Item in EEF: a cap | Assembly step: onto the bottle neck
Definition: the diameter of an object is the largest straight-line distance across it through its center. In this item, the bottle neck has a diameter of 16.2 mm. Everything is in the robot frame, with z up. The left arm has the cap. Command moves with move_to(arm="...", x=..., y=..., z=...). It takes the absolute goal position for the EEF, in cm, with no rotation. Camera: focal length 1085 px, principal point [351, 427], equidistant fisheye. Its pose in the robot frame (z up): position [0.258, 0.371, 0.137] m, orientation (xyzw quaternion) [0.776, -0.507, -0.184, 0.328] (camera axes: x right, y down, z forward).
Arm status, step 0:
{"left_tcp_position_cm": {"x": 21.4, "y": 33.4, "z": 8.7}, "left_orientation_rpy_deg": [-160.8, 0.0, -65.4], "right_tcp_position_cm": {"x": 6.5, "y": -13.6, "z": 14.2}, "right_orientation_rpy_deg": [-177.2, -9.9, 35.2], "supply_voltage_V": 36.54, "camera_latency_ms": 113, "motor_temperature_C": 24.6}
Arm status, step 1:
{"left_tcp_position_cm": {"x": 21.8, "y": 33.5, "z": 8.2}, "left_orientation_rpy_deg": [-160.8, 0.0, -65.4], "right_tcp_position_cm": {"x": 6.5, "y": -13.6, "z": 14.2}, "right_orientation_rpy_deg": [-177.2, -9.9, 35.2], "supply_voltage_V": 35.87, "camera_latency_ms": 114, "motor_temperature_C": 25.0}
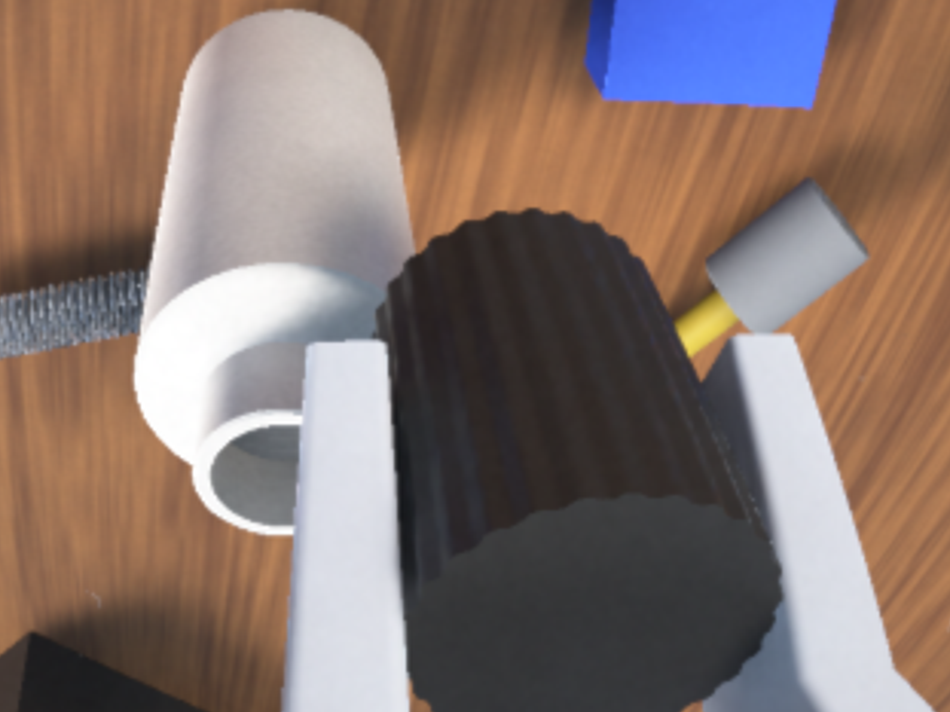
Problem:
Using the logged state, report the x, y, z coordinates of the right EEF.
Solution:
{"x": 6.5, "y": -13.6, "z": 14.2}
